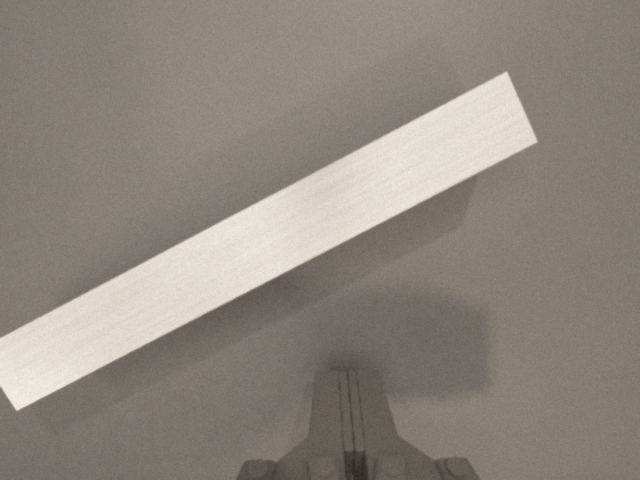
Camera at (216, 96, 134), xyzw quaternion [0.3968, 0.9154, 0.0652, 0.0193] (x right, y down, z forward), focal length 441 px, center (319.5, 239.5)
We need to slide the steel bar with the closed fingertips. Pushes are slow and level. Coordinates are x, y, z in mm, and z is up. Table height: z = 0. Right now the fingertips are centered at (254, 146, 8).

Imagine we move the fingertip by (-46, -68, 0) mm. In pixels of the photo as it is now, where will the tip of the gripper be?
(282, 112)

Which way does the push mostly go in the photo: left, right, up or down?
up

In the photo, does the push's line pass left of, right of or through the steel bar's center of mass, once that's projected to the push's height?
Right of it

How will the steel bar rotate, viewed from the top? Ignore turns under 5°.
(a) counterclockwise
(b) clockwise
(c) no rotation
a

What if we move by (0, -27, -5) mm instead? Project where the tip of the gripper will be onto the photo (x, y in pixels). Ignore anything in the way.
(281, 322)
